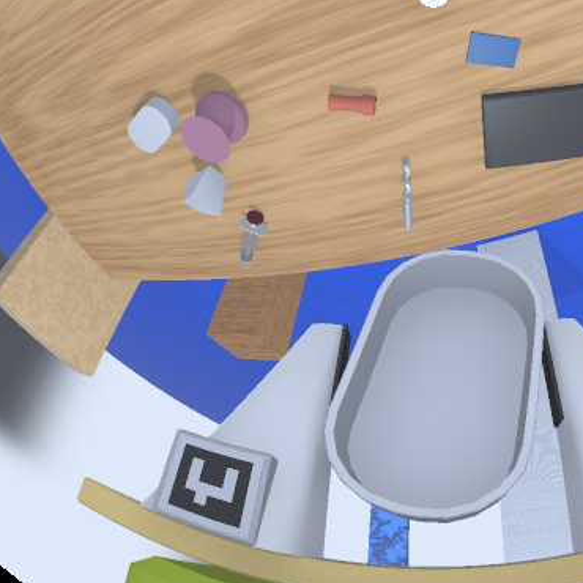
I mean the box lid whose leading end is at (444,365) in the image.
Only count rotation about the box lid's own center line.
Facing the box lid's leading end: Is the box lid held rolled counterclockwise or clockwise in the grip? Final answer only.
clockwise
